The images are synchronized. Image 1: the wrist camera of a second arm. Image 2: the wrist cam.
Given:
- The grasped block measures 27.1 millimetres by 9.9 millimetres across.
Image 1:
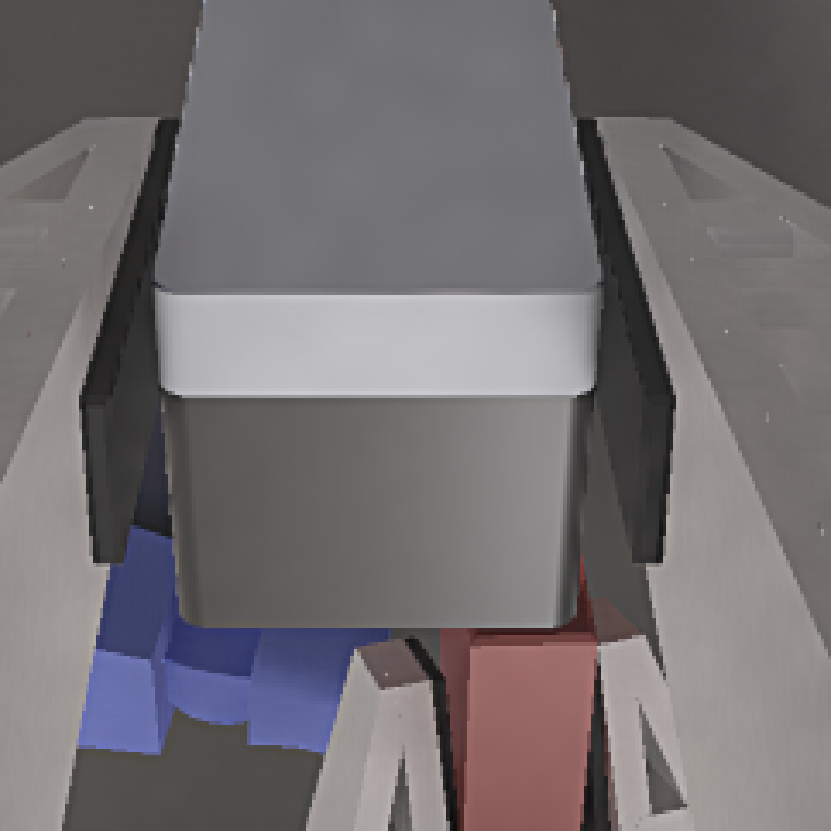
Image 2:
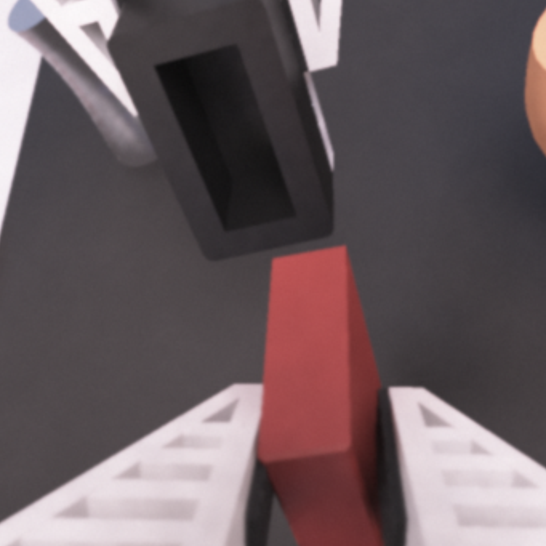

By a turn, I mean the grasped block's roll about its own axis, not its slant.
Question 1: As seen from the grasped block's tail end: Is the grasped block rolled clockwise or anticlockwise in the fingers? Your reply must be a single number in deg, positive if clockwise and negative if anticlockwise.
-13
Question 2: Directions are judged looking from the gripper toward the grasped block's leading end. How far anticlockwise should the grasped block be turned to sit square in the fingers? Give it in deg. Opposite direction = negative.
-13
